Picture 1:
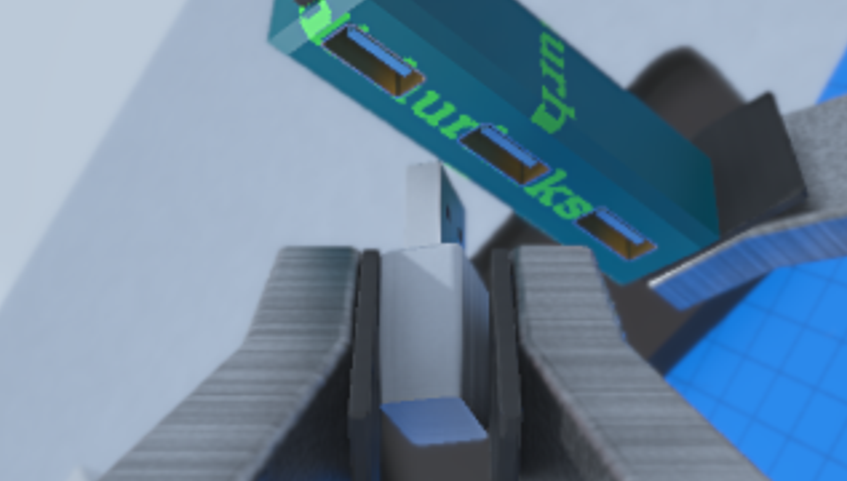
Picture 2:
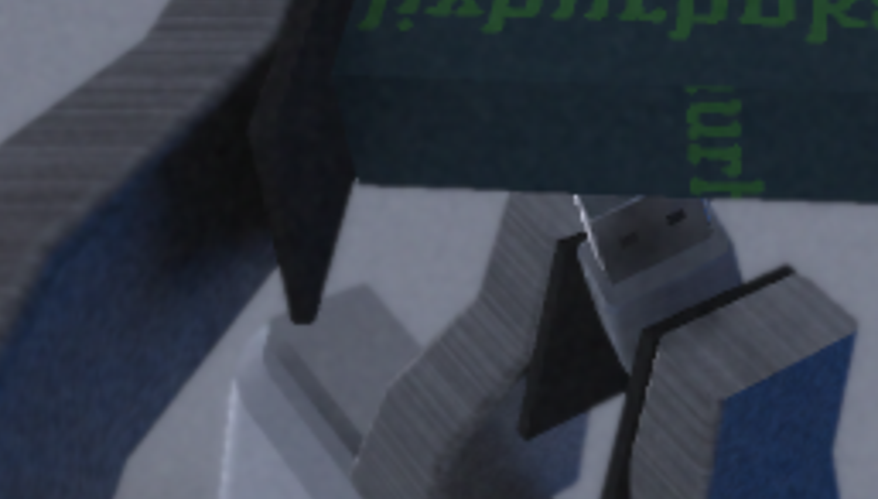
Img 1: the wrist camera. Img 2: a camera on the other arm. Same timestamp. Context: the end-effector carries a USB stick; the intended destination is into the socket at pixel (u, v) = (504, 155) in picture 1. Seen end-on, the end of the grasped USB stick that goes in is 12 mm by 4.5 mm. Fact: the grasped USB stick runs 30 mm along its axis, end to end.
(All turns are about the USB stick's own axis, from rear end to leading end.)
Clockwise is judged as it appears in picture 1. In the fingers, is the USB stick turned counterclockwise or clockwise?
counterclockwise
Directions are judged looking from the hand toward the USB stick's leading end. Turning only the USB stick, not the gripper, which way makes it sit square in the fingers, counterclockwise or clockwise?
clockwise
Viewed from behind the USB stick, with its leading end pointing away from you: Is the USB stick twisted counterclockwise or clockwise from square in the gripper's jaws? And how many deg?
16° counterclockwise
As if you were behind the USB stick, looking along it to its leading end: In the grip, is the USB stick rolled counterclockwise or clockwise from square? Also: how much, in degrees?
16° counterclockwise
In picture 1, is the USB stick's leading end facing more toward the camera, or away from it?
away
